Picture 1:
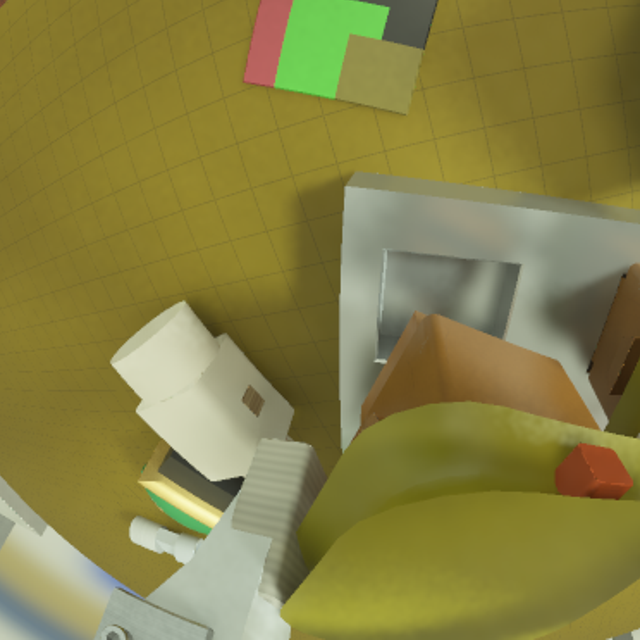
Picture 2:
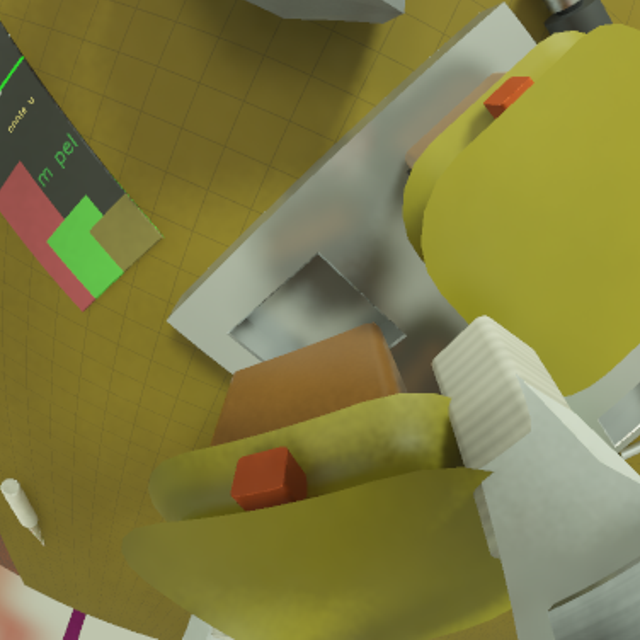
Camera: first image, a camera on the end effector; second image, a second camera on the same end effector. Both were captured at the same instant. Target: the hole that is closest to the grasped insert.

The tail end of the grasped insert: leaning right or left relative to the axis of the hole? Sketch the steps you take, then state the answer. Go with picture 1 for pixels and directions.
Leading end at [443, 379]
50 mm back along its center line: [481, 564]
If it were straight, that would be at [458, 573]
The difference has a component of 23.8 px right
At about 6.38 px/mm, that's 23.8 / 6.38 = 3.7 mm
Its tail end leans asin(3.7 / 50) = 4° that way, so its leading end points left
=> right

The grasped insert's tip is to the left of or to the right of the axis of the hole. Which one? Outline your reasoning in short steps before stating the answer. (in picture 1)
Leading end at [443, 379], hole at [445, 317]
Gap along the axis ≈ 16.6 mm
Pushed straight in, it lands at [441, 339]
Its miss has a component of 5.3 px left
Scale that way ≈ 3.65 px/mm
Offset = 5.3 / 3.65 = 1.5 mm
=> left

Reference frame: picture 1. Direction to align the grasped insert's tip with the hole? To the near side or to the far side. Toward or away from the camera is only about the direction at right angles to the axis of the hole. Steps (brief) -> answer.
Picture 1: leading end at [443, 379], hole at [445, 317]
Picture 2: leading end at [337, 390], hole at [316, 336]
Let g be the gap along the axis, d the offset away from picture 1's camera, and s the offset to the right in picture 1
s ≈ -1.5 mm
In picture 1 it looks 15.4 mm out along the axis: 0.55 g + 0.83 d + 0.01 s = 15.4
In picture 2 it looks 5.3 mm across the axis (right is positive): 0.82 d + 0.57 s = 5.3
Solving: g = 16.7 mm, d = 7.5 mm
=> near side

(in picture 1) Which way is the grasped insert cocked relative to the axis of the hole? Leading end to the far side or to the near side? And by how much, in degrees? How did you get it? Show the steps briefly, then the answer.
If it were straight, the grasped insert would be seen about 42° from end-on
It's seen about 39° from end-on
Its tail end leans 42 - 39 = 3° to the near side, so its leading end points to the far side
=> far side, 3°

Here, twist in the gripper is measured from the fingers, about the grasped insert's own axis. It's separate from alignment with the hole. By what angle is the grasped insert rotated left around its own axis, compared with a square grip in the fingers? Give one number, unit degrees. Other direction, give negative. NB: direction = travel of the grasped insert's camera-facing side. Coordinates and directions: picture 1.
-30

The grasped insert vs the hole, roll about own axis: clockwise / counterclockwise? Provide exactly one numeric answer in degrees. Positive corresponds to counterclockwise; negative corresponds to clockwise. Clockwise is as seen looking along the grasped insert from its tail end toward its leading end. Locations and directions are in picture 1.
-20

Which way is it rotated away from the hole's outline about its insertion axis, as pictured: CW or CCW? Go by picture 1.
CW
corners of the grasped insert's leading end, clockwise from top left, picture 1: [416, 311], [523, 352], [465, 432], [365, 401]
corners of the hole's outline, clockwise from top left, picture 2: [229, 333], [318, 254], [404, 335], [315, 400]
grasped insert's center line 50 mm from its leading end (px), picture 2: [348, 564]
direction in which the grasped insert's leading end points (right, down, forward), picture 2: [0.01, -0.24, 0.97]
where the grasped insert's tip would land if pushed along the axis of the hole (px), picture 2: [335, 351]

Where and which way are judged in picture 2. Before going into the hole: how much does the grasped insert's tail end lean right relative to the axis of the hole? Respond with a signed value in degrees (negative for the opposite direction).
0
